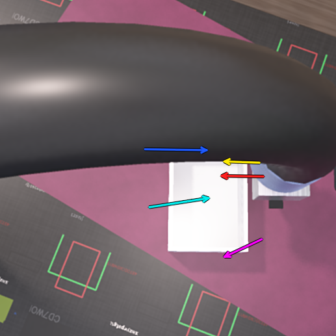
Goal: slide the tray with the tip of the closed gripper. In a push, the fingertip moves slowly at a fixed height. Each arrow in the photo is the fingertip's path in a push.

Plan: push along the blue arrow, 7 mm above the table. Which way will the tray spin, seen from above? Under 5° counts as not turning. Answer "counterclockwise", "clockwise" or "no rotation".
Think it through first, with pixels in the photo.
The push goes from (144, 149) to (206, 150).
In the photo, it goes mostly right.
The center of mass is at (205, 197).
The push's line passes above the center of mass.
Pushing right, above the center of mass, turns it clockwise.
Answer: clockwise
